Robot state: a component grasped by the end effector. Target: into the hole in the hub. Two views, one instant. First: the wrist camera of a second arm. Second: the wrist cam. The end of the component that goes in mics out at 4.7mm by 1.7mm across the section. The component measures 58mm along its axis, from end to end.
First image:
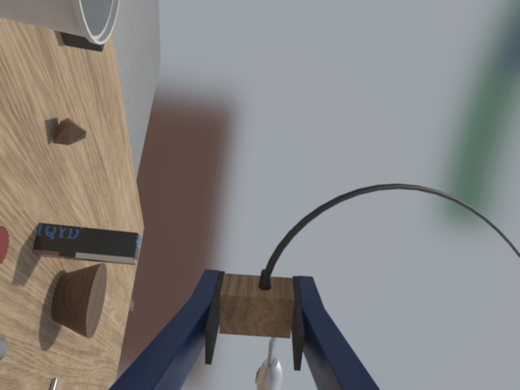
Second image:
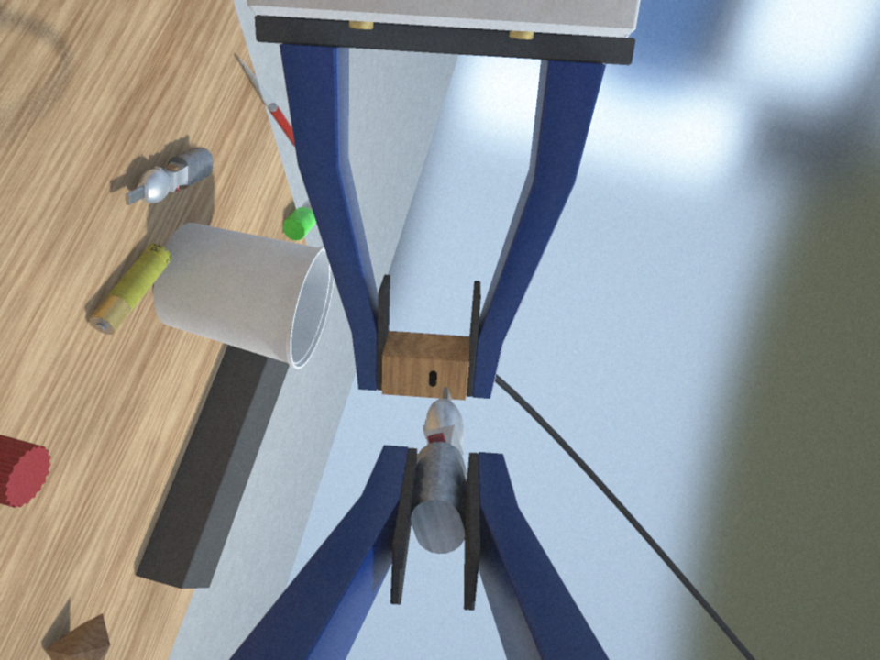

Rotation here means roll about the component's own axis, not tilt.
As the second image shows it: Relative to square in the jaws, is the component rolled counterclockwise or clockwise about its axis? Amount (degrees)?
Counterclockwise, 19°
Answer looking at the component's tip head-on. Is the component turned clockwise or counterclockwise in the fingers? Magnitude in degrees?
Clockwise, 19°
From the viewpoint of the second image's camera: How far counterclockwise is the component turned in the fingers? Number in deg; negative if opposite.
19
